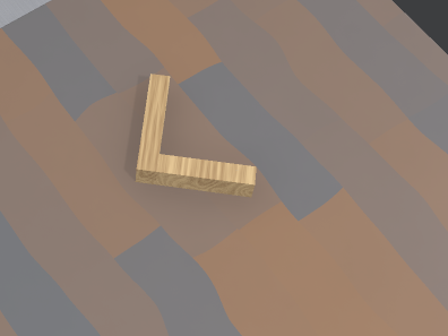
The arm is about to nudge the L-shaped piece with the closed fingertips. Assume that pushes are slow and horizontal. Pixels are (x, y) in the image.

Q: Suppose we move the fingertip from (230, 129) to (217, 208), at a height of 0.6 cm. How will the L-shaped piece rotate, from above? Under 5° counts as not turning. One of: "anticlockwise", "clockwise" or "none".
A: clockwise
